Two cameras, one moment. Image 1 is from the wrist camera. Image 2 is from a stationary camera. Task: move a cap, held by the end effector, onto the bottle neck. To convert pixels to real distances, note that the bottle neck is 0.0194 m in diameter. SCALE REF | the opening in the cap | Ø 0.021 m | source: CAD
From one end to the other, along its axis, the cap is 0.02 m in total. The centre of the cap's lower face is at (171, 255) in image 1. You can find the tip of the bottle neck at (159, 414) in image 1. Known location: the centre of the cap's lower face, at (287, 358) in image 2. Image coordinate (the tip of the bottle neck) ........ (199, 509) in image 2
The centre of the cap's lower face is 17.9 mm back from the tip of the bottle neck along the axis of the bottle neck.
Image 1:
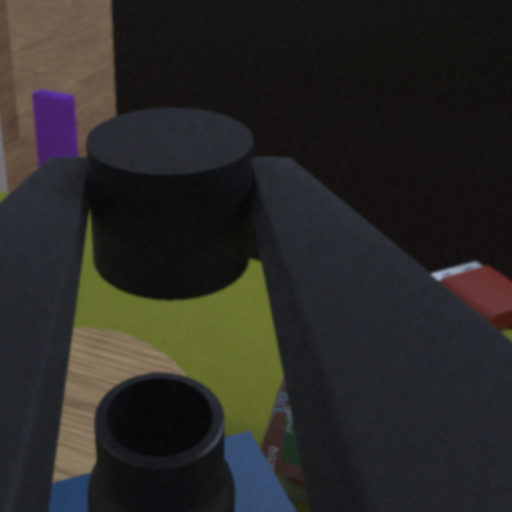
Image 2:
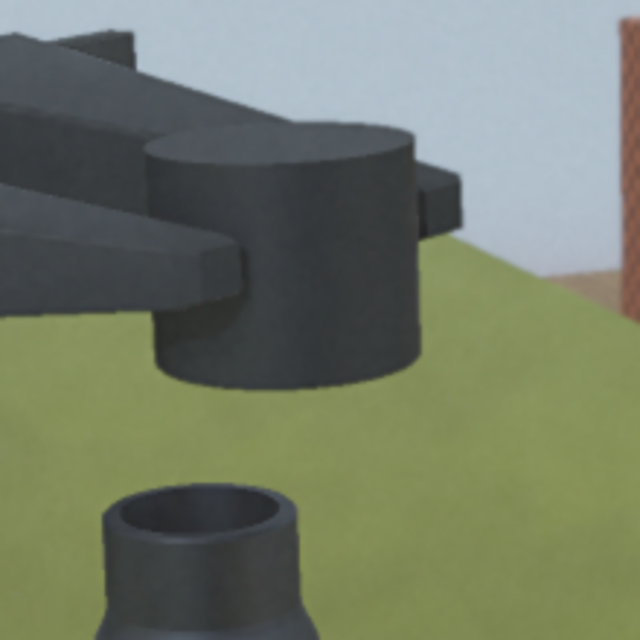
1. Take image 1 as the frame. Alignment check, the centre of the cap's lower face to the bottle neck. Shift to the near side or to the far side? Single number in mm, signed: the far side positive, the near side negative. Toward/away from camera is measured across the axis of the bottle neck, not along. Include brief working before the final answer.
Image 1: bottom at (171, 255), bottle neck at (159, 414)
Image 2: bottom at (287, 358), bottle neck at (199, 509)
Let g be the gap along the axis, d the offset away from image 1's camera, and s the offset to the right in image 1
s ≈ 2.3 mm
In image 1 it looks 23.3 mm out along the axis: 0.73 g + 0.68 d - 0.01 s = 23.3
In image 2 it looks 13.4 mm out along the axis: 0.96 g - 0.21 d - 0.2 s = 13.4
Solving: g = 17.8 mm, d = 15.2 mm
So: -15.2

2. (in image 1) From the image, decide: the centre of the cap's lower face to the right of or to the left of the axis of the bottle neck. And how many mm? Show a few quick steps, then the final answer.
Bottom at (171, 255), bottle neck at (159, 414)
Gap along the axis ≈ 17.9 mm
Pushed straight on, it lands at (172, 348)
Its miss has a component of 15.0 px right
Scale that way ≈ 6.37 px/mm
Offset = 15.0 / 6.37 = 2.4 mm
So: Right, 2.4 mm

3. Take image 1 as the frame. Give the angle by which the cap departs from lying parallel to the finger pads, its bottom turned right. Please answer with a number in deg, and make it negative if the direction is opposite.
1

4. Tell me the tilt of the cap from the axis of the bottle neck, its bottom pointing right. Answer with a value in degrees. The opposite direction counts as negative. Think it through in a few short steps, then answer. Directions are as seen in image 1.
Bottom at (171, 255)
20 mm back along its center line: (169, 138)
If it were straight, that would be at (169, 138)
The difference has a component of 0.0 px left
At about 6.79 px/mm, that's 0.0 / 6.79 = 0.0 mm
Its top leans asin(0.0 / 20) = 0° that way
So: 0
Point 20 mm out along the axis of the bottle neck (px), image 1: (156, 301)
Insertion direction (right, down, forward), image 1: [0.02, 0.92, 0.38]
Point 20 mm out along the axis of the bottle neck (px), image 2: (189, 311)
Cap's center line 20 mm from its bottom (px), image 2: (279, 142)
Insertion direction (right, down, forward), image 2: [0.05, 0.97, 0.22]
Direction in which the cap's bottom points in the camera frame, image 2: [0.05, 0.97, 0.22]
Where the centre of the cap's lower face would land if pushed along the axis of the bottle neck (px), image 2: (294, 544)

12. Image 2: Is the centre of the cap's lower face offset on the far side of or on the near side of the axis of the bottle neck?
Near side

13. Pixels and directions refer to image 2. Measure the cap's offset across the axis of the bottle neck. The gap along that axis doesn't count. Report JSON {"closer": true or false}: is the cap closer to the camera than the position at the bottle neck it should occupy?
{"closer": true}
